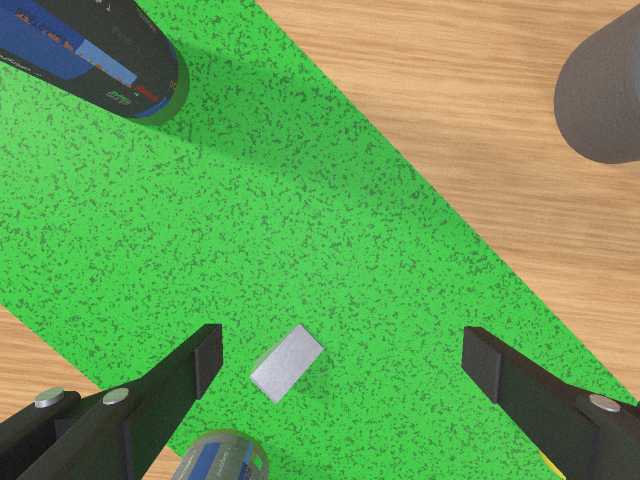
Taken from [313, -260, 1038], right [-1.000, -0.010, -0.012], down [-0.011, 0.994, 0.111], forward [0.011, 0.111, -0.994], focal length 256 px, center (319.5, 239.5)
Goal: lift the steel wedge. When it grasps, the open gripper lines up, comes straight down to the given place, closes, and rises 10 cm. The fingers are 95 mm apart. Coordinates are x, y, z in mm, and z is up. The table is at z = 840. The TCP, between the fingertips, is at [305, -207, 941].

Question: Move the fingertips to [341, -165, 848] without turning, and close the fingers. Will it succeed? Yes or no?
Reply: No
